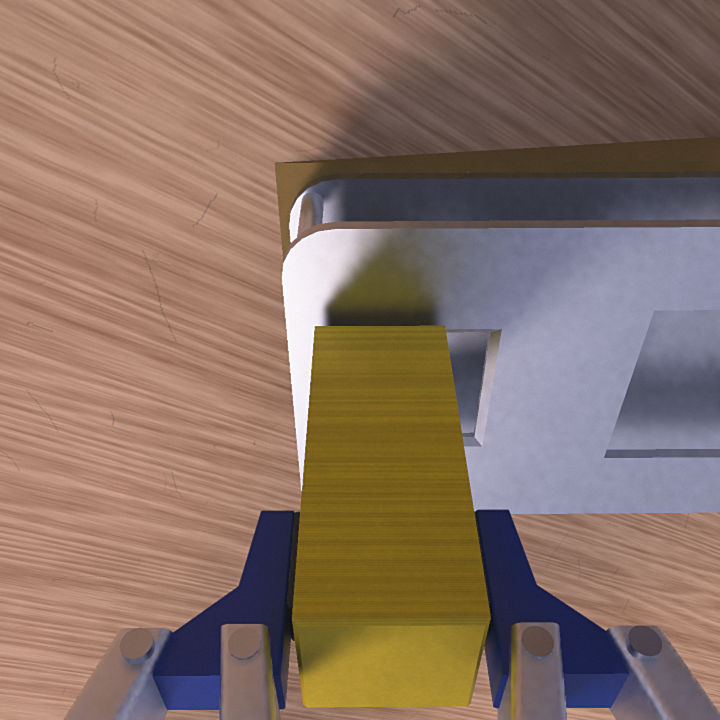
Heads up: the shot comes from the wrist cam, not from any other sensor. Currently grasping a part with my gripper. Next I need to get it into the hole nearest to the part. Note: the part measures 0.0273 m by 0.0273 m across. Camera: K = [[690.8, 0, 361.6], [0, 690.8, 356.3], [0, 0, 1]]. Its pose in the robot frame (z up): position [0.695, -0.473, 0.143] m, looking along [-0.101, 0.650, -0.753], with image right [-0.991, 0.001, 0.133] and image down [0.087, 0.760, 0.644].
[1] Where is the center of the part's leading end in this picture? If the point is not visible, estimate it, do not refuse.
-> (378, 372)
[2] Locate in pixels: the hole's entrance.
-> (411, 392)
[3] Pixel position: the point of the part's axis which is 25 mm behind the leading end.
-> (381, 457)
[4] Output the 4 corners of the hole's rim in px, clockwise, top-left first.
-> (337, 337), (491, 336), (475, 441), (340, 442)
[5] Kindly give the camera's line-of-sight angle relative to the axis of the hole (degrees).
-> 44 deg
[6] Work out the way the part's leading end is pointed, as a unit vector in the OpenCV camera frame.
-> [0.00, -0.65, 0.76]
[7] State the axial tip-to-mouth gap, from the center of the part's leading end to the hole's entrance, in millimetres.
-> 2.7 mm
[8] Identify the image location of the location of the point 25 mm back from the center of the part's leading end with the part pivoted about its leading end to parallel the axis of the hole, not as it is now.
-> (382, 457)
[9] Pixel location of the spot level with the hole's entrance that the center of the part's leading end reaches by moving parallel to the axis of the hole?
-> (378, 364)
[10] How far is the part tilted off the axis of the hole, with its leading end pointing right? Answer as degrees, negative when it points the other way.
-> 0
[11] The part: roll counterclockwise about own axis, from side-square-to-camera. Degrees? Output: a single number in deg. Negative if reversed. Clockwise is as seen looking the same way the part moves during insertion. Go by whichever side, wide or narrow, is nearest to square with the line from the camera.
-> -2
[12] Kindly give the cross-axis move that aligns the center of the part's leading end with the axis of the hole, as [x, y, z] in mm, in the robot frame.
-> [-7.7, 9.0, 1.0]
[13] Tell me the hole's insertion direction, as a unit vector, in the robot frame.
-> [-0.12, 0.00, -0.99]
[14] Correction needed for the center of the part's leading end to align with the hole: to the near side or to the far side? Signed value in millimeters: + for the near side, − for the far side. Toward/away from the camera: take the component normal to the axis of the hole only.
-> -9.6
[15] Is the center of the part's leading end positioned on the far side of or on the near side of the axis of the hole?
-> Near side
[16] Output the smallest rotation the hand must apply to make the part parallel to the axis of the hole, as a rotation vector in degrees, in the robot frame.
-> [0, 0, 0]
